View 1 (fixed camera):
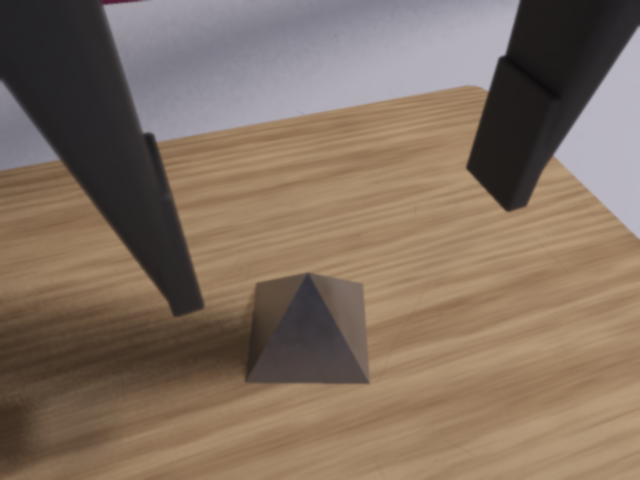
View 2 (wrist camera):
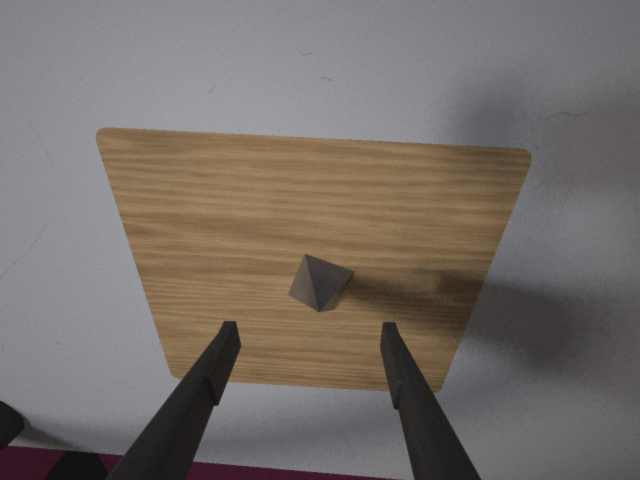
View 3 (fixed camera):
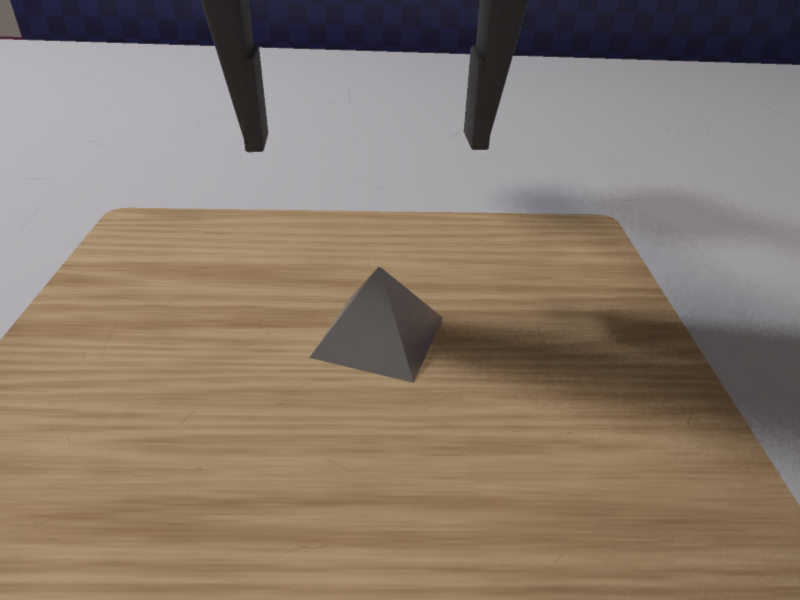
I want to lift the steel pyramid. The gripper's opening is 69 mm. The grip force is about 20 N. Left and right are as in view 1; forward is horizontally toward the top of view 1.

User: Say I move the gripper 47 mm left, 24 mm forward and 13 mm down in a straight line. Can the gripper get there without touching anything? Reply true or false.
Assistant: true
